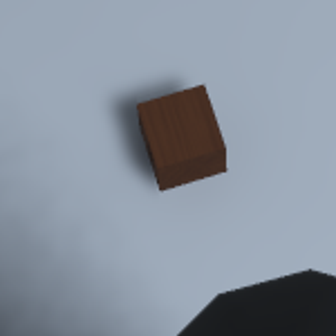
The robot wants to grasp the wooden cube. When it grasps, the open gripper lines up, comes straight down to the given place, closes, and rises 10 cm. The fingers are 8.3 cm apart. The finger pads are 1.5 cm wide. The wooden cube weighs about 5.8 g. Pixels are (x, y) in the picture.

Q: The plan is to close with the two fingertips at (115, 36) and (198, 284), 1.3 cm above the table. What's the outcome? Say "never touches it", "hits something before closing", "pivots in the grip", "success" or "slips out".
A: success
